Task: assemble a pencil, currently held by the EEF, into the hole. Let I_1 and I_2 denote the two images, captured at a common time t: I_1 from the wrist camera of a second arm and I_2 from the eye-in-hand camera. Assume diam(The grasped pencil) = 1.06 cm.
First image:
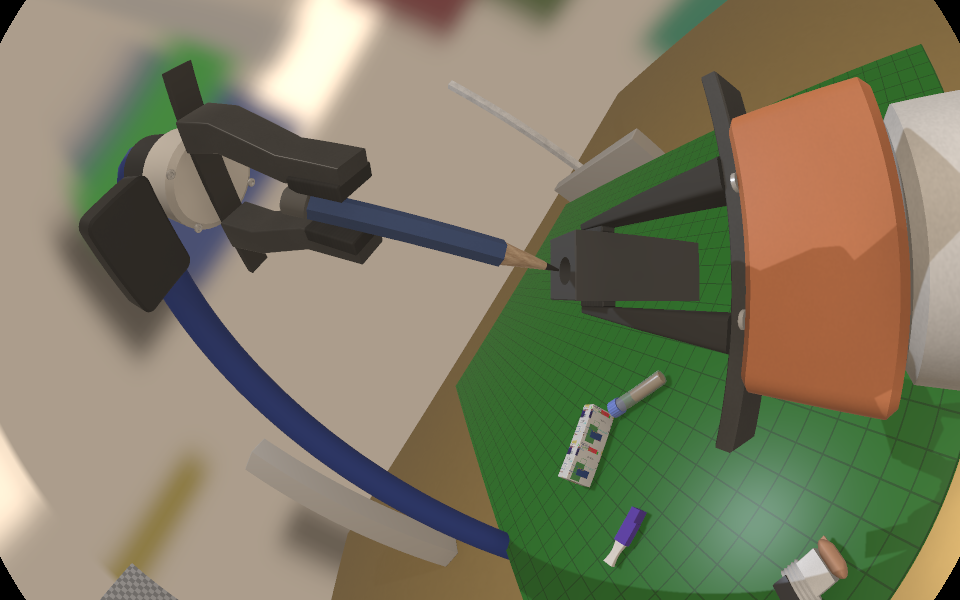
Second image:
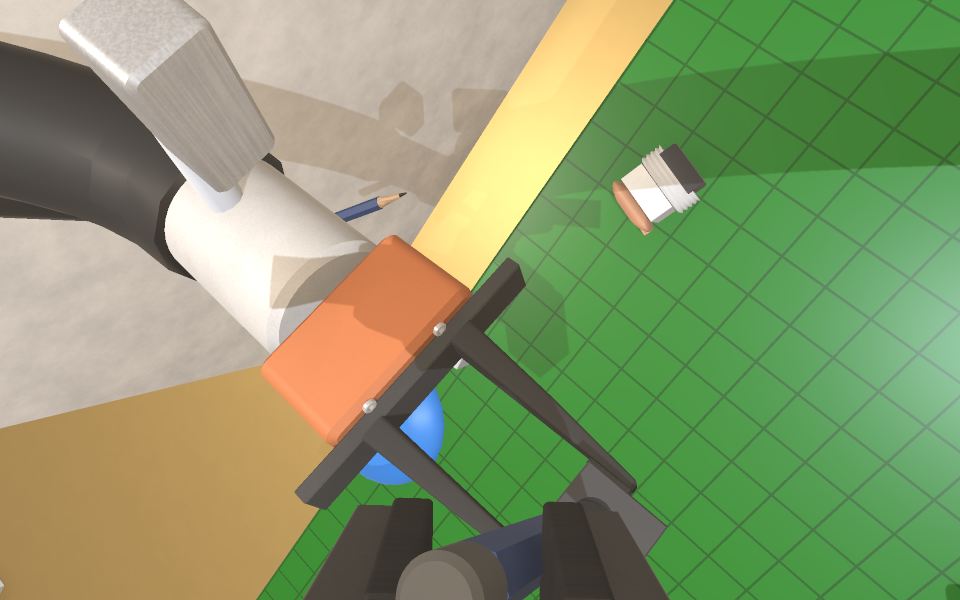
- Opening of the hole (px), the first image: (564, 271)
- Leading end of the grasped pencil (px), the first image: (558, 270)
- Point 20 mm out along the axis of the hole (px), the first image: (517, 269)
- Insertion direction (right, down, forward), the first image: [0.99, 0.00, 0.16]
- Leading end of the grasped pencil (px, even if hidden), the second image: (592, 520)
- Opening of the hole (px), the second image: (591, 519)
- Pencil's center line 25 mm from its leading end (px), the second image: (575, 529)
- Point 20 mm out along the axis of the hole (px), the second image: (598, 518)
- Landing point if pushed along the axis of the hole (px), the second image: (591, 520)
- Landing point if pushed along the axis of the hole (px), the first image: (564, 270)

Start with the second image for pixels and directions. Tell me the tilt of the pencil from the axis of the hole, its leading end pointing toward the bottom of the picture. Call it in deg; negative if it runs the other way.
-5

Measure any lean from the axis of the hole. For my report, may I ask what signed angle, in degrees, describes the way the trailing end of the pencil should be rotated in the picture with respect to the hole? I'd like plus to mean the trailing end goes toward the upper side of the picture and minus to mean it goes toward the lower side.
+5°

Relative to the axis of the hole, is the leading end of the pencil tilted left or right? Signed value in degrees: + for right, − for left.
14

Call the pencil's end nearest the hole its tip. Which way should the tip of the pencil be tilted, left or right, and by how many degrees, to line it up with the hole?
Left, 14 degrees

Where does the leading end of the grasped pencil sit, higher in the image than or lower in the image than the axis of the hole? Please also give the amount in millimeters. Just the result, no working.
0 mm

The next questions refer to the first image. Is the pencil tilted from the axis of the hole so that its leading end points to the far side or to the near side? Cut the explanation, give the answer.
Far side
